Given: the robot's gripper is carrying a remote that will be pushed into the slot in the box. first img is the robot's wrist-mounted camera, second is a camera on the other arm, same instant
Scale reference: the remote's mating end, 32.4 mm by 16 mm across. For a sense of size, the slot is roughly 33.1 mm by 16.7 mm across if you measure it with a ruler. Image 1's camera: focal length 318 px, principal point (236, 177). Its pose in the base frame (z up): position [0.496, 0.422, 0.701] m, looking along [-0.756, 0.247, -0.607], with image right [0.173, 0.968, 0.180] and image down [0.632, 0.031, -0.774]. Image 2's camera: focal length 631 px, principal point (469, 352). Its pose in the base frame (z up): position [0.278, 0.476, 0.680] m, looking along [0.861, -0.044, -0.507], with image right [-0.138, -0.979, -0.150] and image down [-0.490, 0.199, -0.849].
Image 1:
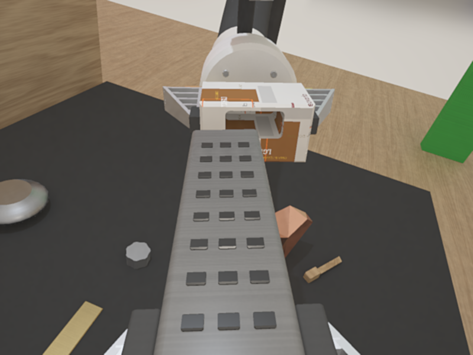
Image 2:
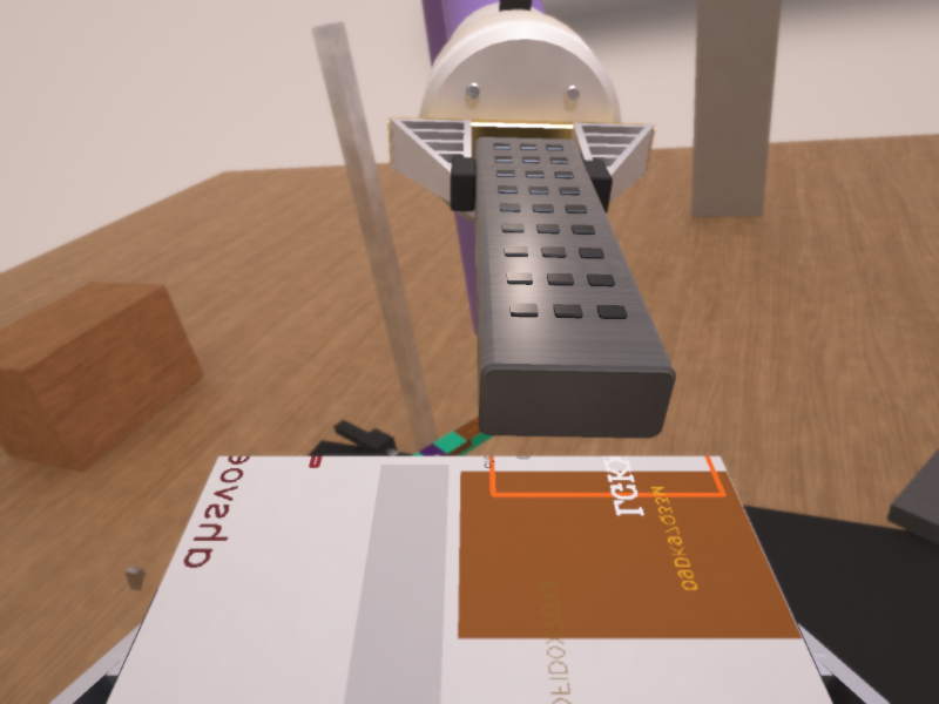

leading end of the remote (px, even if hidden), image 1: (225, 143)
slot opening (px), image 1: (254, 125)
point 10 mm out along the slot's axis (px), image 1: (256, 132)
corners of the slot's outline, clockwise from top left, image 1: (225, 110), (285, 111), (281, 138), (225, 138)
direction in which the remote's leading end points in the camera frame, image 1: [-0.04, -0.56, 0.83]
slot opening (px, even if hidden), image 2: (478, 510)
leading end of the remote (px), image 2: (575, 405)
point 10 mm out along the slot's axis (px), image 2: (477, 459)
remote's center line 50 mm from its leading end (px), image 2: (545, 267)
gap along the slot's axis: 22.7 mm
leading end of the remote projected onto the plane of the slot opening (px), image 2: (597, 509)
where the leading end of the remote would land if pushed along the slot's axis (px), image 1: (225, 124)

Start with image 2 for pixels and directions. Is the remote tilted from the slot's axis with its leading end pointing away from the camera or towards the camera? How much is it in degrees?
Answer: 0 degrees

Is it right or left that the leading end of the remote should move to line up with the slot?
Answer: left

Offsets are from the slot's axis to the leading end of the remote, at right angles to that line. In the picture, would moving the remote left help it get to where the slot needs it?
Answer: Yes

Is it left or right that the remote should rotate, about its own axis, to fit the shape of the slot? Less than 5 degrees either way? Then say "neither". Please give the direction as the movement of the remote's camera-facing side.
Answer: neither

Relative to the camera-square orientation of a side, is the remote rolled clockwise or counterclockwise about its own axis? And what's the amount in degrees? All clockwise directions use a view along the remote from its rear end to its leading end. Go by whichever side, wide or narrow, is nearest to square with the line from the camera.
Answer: counterclockwise, 16 degrees
